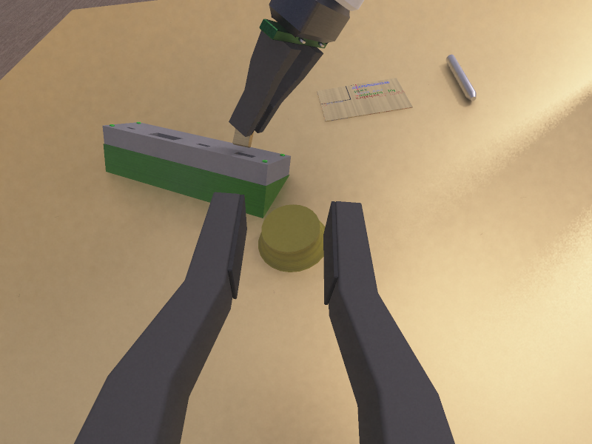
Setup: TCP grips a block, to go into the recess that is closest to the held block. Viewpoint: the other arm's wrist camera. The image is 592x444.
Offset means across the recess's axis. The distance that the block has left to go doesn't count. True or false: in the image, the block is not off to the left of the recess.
False
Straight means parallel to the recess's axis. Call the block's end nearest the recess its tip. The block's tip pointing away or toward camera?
toward
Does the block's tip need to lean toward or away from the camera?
It needs to lean away from the camera.
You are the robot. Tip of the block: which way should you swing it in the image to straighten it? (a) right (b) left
a
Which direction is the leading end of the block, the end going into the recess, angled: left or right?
left
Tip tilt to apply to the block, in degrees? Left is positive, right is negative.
-9°
